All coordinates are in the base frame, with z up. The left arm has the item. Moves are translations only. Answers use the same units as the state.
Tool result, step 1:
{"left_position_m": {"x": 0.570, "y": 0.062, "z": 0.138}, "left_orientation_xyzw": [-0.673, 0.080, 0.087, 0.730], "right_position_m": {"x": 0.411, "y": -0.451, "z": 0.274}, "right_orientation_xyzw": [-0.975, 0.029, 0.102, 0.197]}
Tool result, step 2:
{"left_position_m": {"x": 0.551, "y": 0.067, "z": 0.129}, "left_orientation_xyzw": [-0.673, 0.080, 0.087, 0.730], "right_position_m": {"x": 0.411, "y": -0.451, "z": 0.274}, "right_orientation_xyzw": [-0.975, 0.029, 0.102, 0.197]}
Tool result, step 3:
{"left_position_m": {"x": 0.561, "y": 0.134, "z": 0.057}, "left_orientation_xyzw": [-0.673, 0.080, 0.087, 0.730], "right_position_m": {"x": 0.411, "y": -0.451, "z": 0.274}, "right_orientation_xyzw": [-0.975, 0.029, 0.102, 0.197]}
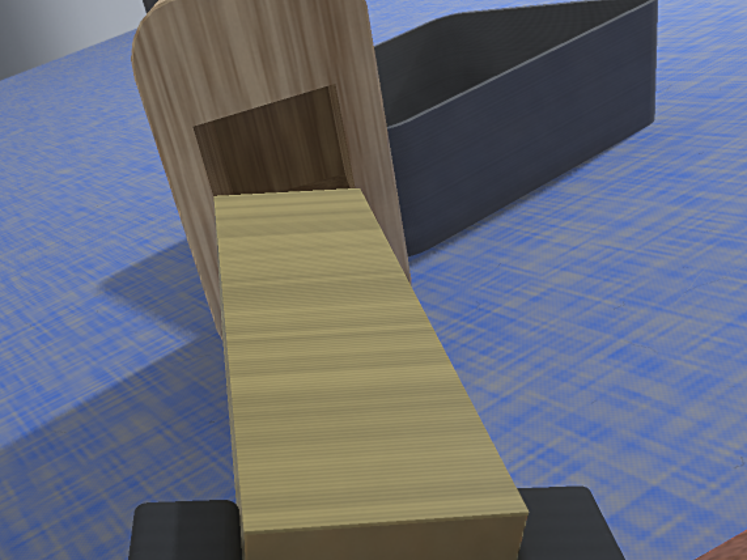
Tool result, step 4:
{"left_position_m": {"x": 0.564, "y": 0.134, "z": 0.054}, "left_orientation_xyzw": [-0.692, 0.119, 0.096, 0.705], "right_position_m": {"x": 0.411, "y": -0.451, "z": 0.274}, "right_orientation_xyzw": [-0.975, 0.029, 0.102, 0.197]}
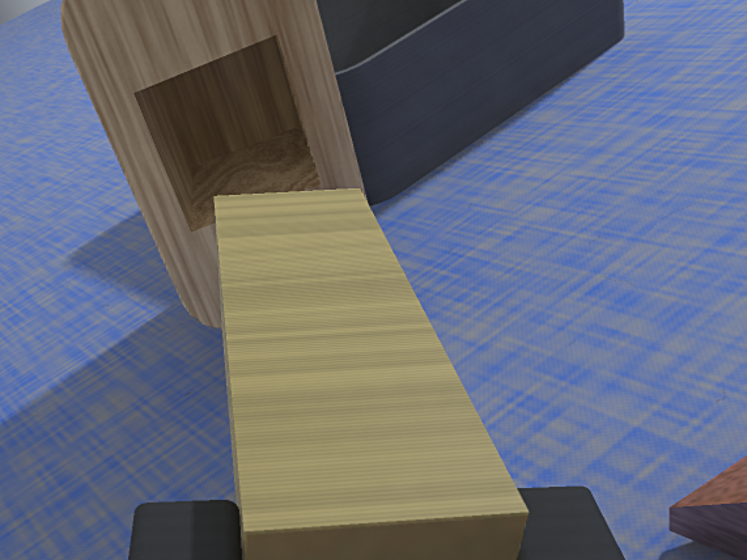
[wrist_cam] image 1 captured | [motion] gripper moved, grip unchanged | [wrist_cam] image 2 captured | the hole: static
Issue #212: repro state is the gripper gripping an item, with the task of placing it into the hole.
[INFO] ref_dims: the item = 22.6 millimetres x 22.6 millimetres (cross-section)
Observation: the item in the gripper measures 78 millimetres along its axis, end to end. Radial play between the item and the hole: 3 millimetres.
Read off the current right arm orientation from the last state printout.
[-0.975, 0.029, 0.102, 0.197]
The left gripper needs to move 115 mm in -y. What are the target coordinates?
{"x": 0.564, "y": 0.019, "z": 0.054}
